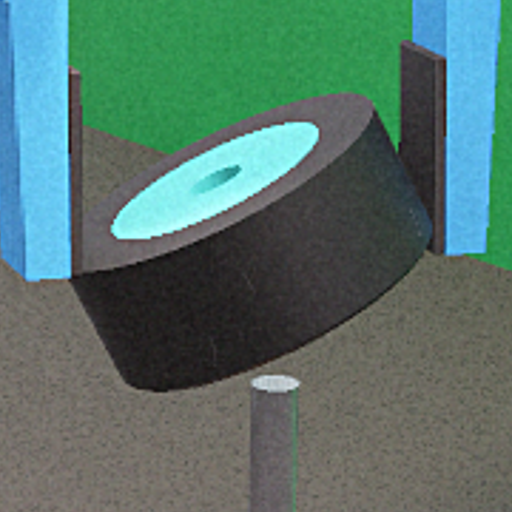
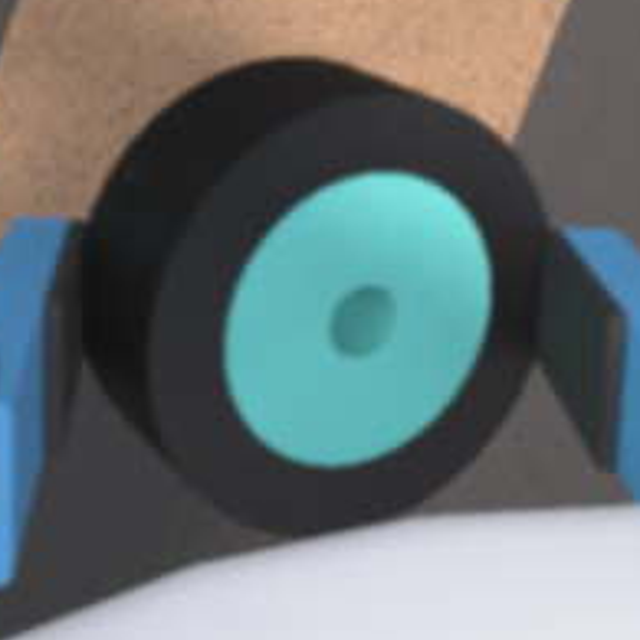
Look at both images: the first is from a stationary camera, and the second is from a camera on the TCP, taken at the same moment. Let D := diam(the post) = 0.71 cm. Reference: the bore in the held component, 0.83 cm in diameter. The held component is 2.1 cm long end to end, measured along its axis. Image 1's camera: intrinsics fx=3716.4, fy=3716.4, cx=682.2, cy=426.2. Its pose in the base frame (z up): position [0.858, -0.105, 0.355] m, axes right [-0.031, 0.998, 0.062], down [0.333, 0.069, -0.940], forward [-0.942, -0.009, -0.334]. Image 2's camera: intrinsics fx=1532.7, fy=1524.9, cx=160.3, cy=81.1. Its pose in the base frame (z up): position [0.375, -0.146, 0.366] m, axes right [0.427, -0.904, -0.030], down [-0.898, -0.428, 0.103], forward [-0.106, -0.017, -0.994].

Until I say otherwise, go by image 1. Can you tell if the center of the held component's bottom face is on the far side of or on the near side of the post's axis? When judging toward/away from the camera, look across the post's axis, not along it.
far side

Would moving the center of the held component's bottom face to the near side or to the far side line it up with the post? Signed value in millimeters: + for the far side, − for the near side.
-3.1

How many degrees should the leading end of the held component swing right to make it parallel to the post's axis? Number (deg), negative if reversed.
-28

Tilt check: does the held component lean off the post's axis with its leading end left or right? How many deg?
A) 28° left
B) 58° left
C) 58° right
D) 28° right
D
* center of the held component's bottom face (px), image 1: (278, 302)
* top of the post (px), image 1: (275, 383)
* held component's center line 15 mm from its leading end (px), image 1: (232, 213)
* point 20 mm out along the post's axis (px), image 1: (278, 252)
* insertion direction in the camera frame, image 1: [-0.06, 0.94, 0.33]
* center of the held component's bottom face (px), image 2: (270, 260)
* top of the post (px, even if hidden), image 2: (275, 218)
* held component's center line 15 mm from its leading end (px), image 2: (335, 303)
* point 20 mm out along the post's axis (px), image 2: (283, 251)
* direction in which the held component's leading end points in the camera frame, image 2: [-0.42, -0.22, 0.88]
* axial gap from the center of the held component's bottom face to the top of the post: 11.5 mm
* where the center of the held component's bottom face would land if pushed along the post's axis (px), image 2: (266, 240)
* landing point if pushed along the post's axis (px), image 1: (276, 376)

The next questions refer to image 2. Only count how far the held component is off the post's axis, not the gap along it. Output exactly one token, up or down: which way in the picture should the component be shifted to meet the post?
up

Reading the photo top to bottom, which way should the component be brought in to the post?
Toward the top
